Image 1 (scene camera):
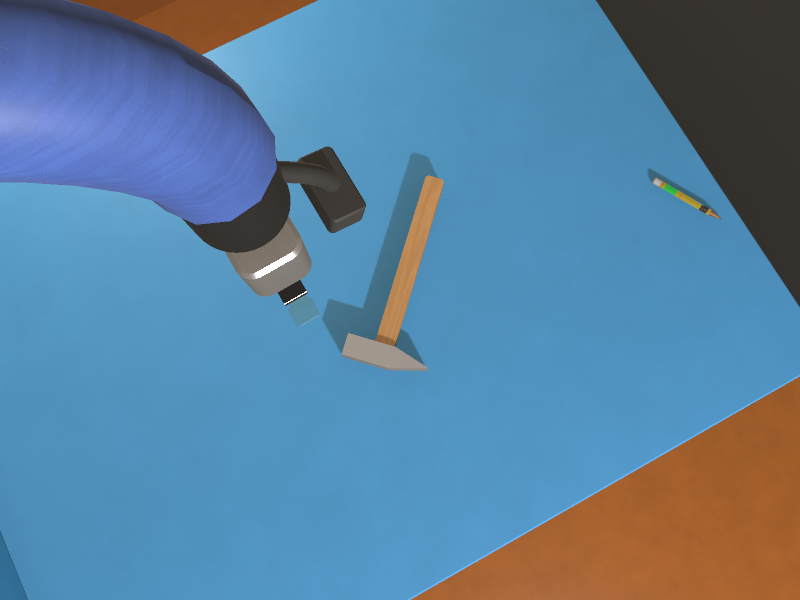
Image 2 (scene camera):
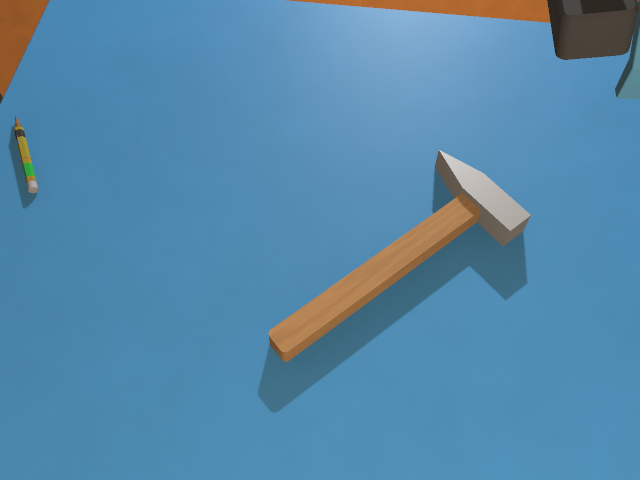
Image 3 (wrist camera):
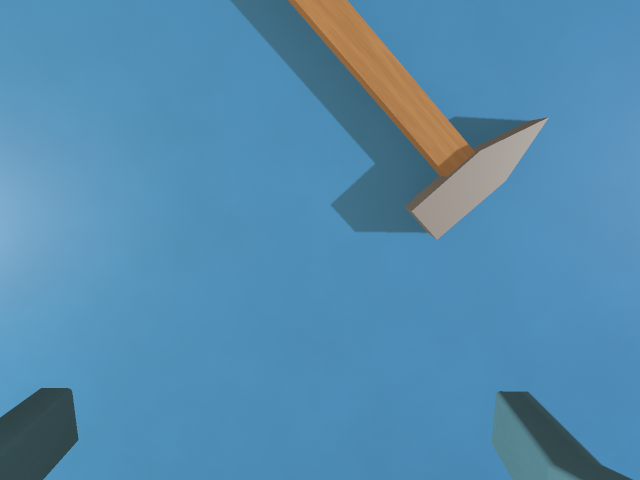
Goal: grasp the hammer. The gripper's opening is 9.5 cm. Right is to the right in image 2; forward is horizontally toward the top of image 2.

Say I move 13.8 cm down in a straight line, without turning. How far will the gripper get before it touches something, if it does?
All the way
